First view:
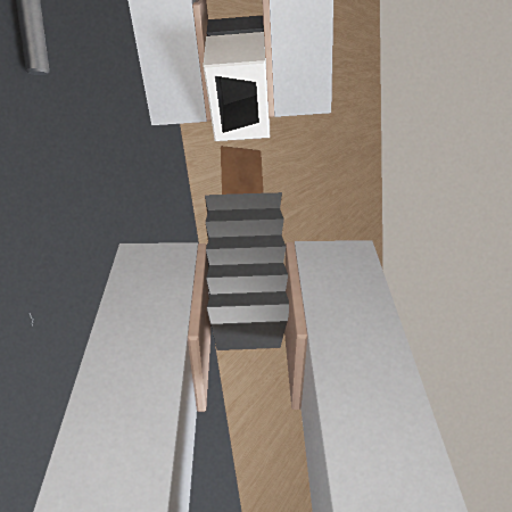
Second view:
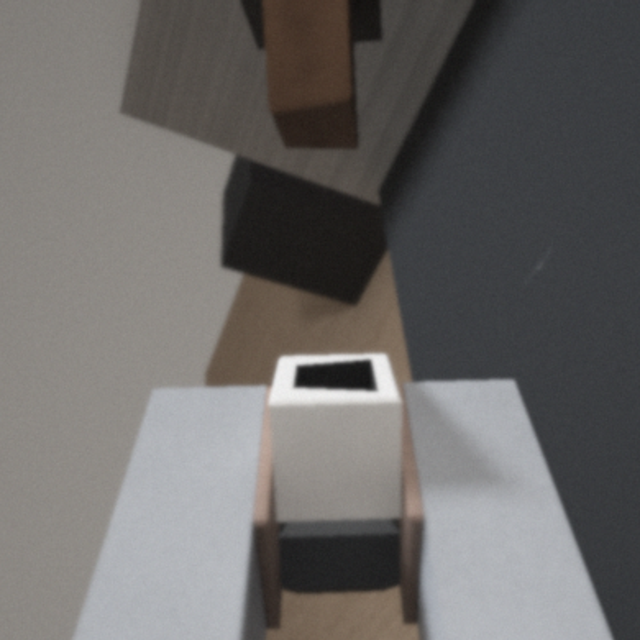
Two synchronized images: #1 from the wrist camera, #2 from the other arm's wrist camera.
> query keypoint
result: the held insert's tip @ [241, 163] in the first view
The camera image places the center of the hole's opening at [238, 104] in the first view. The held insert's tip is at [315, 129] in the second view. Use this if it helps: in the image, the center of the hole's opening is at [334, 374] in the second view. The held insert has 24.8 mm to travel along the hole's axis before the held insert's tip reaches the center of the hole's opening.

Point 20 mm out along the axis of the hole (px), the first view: [236, 157]
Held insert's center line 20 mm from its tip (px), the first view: [245, 256]
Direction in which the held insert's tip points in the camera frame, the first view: [-0.05, -0.96, 0.28]
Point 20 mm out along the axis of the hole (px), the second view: [329, 182]
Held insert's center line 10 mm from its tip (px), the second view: [310, 21]
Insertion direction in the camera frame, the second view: [0.01, 0.91, 0.40]
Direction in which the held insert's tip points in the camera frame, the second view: [0.05, 1.00, 0.07]
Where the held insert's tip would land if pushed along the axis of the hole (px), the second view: [324, 380]
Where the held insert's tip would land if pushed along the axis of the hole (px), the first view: [242, 95]
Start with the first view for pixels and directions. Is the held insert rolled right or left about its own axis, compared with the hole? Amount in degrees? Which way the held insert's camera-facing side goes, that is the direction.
4.6° right
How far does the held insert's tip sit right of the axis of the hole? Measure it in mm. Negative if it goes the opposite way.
0.9
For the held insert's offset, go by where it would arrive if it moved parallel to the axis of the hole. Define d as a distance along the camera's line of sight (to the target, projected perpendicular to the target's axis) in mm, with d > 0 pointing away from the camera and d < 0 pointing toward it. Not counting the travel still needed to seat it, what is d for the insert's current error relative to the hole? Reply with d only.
-2.1
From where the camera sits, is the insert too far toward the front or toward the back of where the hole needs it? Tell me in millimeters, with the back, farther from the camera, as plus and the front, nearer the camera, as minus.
-2.1 mm
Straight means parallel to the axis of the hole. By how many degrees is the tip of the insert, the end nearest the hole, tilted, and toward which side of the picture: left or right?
3.3° to the left
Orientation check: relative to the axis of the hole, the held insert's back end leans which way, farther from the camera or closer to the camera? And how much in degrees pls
19.5° farther
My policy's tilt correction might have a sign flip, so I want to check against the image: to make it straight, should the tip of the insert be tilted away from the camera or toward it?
The tip should be tilted away from the camera.
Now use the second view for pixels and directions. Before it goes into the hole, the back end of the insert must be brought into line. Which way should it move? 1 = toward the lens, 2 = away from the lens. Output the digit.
1
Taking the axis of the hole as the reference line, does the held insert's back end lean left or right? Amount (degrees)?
0.9° left
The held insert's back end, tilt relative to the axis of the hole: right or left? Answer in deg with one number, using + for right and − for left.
-0.9
